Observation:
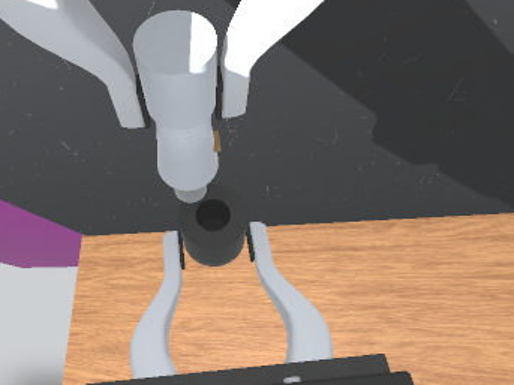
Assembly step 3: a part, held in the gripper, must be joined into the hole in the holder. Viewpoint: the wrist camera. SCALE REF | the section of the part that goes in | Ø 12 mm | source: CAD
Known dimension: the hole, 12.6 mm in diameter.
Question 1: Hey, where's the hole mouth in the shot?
(212, 214)
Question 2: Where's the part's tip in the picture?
(190, 188)
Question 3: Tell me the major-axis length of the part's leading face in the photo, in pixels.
31
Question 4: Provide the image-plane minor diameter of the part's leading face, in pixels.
28
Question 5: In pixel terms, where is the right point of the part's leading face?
(206, 187)
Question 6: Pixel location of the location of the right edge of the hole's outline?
(230, 213)
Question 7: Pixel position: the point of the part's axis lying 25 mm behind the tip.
(186, 153)
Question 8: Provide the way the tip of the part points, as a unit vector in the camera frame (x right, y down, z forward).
[0.05, 0.38, 0.92]
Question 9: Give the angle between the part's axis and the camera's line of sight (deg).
26
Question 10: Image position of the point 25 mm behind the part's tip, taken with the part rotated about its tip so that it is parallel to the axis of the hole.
(185, 152)
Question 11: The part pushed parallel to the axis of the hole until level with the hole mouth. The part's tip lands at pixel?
(191, 191)
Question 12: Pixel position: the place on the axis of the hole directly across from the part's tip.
(212, 212)
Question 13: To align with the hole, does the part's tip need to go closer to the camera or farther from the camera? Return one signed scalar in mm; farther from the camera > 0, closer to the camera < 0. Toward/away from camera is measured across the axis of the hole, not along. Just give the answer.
-10
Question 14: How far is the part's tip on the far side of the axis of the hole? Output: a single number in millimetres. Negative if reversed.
+10
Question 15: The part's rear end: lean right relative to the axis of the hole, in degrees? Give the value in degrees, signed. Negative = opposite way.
+1
